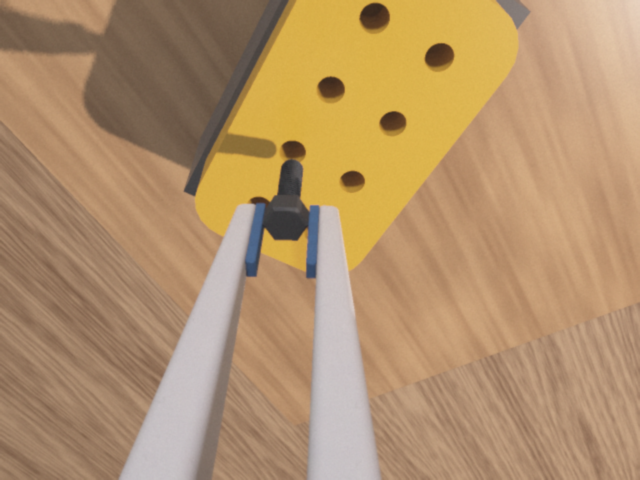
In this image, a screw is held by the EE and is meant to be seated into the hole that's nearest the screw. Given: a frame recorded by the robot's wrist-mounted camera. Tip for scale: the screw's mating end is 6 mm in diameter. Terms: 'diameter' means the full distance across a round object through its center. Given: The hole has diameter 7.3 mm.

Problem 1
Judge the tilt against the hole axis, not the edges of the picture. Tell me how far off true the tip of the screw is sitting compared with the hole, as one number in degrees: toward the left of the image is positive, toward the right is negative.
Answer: -2°

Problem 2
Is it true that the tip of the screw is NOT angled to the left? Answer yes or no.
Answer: yes

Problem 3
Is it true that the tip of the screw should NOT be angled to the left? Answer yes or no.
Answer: no
